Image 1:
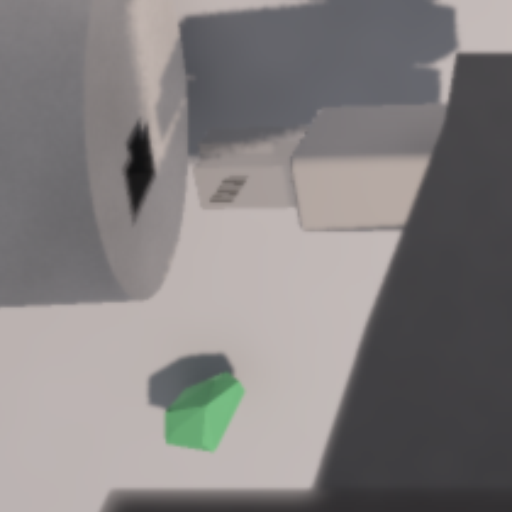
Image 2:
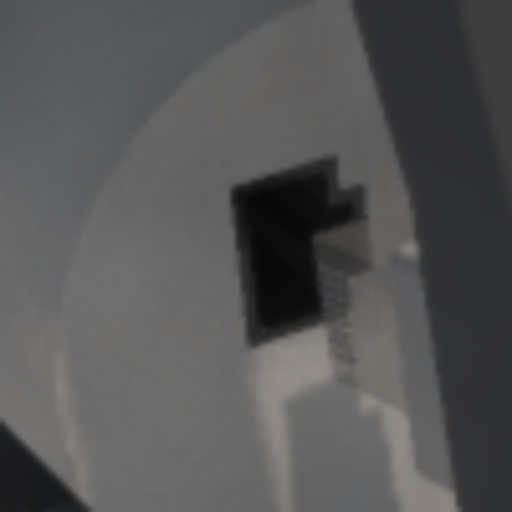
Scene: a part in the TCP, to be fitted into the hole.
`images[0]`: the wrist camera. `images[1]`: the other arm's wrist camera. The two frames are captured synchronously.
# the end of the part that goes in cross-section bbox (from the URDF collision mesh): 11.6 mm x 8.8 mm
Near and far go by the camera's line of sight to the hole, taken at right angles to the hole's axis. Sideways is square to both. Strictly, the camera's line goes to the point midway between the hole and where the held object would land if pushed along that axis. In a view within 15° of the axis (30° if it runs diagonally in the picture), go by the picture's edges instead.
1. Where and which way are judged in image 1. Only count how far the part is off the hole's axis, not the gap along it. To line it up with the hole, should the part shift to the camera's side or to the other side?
the other side
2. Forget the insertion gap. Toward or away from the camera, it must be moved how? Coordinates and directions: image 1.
Away from the camera
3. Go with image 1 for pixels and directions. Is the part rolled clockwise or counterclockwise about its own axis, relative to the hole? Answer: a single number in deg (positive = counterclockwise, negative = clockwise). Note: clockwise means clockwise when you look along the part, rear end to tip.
-2
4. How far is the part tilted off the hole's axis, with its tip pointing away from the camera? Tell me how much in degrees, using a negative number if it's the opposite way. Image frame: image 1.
10
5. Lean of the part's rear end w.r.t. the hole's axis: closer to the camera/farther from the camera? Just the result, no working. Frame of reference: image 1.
closer
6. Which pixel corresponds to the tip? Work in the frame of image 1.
x=210, y=169
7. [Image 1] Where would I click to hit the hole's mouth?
x=140, y=172
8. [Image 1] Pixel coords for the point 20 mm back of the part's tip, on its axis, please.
x=344, y=166
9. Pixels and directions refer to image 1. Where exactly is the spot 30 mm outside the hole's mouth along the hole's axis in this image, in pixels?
x=347, y=163
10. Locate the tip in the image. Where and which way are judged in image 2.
x=357, y=295
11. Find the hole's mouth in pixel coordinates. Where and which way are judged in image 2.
x=291, y=252
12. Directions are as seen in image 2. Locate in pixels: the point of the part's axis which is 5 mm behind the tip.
x=391, y=311
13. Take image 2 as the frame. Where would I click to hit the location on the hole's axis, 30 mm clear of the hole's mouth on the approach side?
x=484, y=413
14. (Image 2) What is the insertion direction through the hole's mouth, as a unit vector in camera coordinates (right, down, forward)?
[-0.55, -0.51, 0.66]
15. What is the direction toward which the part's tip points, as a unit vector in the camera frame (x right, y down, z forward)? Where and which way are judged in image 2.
[-0.60, -0.35, 0.72]
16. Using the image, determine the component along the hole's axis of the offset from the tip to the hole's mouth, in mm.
10.2
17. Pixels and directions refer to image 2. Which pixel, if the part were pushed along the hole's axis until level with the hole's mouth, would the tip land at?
x=294, y=243
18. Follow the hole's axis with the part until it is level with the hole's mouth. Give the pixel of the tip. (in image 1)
x=138, y=172
